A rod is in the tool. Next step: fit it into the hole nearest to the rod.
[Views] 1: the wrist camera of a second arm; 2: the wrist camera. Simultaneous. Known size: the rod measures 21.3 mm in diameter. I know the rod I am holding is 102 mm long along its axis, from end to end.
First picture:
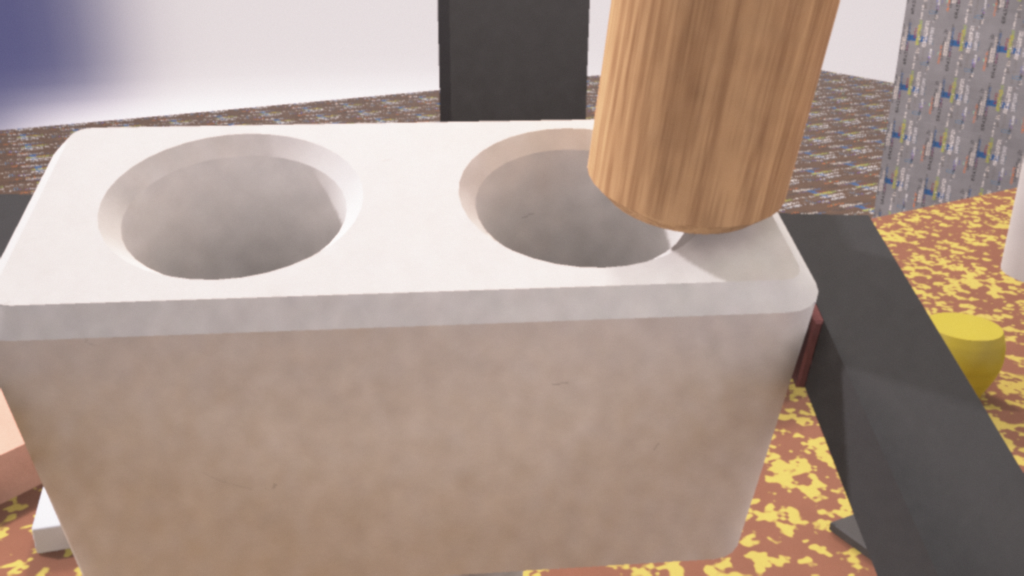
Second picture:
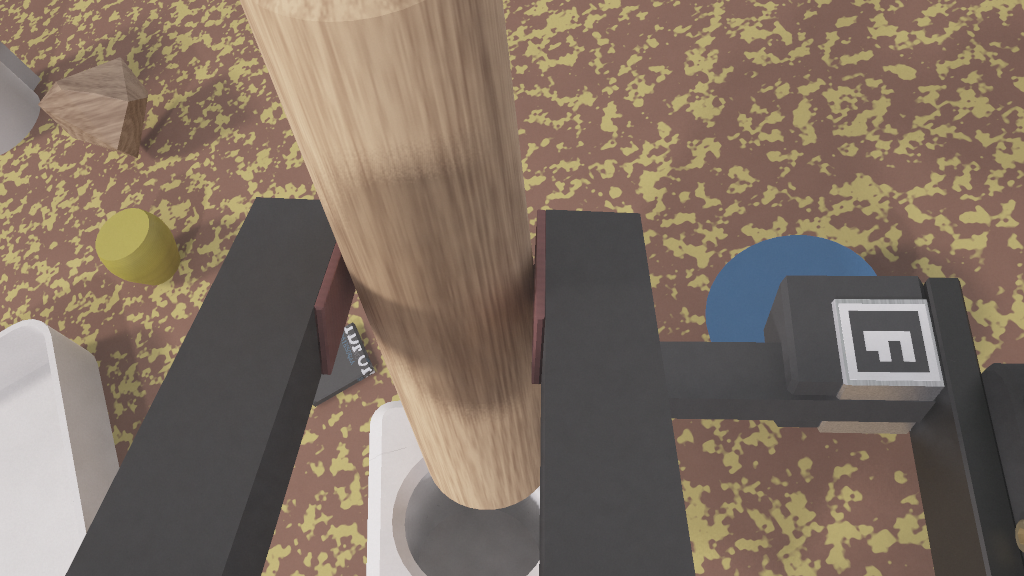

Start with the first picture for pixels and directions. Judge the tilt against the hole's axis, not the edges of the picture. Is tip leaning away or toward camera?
toward
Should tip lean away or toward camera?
away
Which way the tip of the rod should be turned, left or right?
It should be turned to the right.
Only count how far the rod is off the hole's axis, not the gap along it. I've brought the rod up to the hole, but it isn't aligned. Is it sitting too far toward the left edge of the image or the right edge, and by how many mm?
The right edge, 10.9 mm
